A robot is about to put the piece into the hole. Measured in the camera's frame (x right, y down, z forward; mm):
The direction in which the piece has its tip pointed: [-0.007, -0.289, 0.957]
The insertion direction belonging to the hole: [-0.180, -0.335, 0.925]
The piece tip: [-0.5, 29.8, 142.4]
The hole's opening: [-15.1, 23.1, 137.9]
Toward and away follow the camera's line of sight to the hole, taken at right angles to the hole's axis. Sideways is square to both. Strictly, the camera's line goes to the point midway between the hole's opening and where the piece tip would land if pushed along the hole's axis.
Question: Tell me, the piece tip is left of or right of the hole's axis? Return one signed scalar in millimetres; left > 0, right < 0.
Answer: -12.9
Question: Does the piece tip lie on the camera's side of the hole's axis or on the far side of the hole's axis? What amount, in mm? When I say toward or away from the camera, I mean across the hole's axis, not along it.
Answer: 10.6 mm to the far side
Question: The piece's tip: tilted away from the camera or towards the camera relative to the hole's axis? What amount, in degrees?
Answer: 5° away
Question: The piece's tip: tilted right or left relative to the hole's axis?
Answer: right
